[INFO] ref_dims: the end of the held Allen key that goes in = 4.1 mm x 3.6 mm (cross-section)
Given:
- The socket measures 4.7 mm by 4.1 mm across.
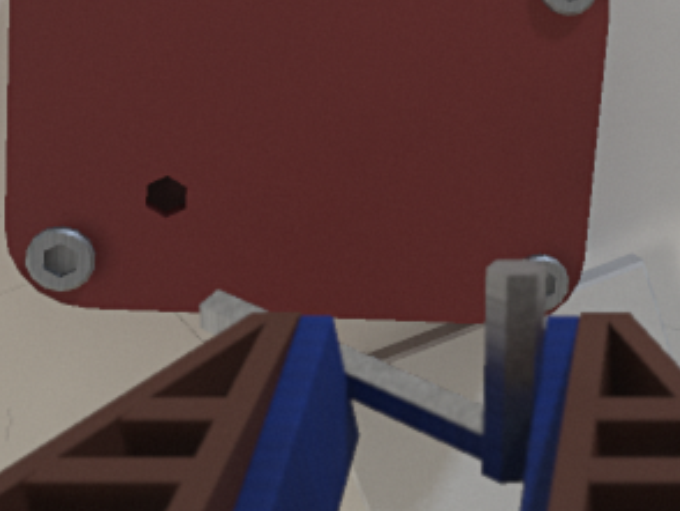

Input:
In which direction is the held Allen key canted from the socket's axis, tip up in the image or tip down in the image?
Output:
up

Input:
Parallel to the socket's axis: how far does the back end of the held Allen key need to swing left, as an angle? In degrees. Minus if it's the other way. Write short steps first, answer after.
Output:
Tip at (217, 312)
30 mm back along its center line: (444, 415)
If it were straight, that would be at (232, 411)
The difference has a component of 216.5 px right
At about 14.79 px/mm, that's 216.5 / 14.79 = 14.6 mm
Its back end leans asin(14.6 / 30) = 29° that way, so its tip points left
=> +29

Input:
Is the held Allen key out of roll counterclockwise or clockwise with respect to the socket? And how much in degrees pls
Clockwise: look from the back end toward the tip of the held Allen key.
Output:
counterclockwise, 6 deg

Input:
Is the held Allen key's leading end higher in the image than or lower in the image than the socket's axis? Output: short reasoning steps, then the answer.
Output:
Tip at (217, 312), socket at (166, 196)
Gap along the axis ≈ 38.1 mm
Pushed straight in, it lands at (205, 235)
Its miss has a component of 40.5 px down in the image
Scale that way ≈ 9.15 px/mm
Offset = 40.5 / 9.15 = 4.4 mm
=> lower

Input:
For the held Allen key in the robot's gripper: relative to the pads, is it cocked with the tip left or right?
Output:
left
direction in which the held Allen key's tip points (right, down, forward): [-0.76, -0.26, 0.60]
